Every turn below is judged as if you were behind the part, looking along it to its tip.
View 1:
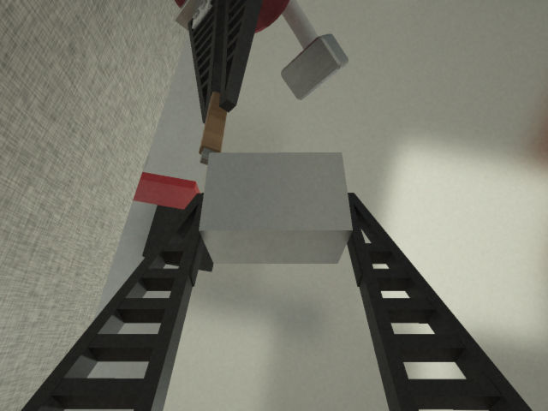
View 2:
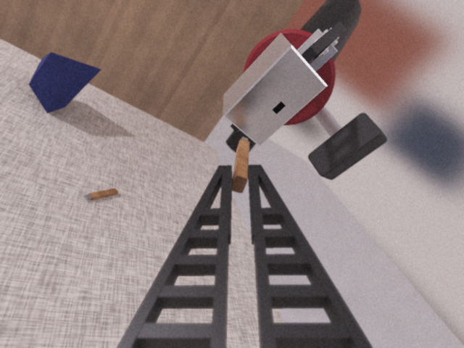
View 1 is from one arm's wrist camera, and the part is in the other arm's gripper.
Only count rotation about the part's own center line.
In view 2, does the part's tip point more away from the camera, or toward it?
away
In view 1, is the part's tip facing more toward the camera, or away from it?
toward
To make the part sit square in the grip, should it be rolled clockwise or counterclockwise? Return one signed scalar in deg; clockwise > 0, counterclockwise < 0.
-18
